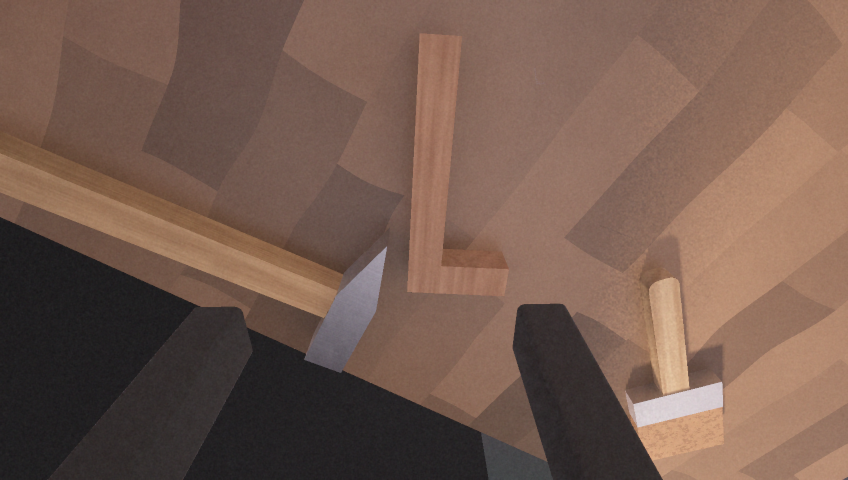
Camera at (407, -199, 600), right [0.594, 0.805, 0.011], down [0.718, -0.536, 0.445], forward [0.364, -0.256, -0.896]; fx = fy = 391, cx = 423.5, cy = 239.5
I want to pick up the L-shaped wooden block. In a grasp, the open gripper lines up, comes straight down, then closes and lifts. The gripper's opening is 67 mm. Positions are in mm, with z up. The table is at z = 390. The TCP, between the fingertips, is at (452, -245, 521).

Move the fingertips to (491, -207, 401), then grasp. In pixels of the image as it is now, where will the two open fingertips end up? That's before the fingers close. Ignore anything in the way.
(437, 196) and (561, 195)

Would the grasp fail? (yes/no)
yes

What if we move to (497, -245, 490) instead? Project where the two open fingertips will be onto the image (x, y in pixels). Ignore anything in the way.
(374, 353) and (558, 351)
